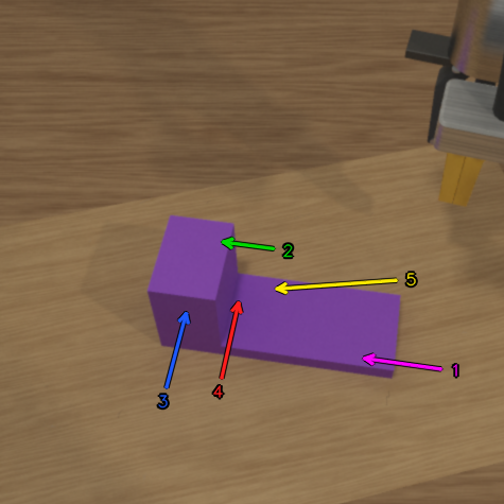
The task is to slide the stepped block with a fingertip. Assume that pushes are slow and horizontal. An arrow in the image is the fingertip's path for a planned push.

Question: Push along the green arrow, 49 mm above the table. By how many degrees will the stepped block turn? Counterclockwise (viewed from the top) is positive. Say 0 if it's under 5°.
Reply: 15
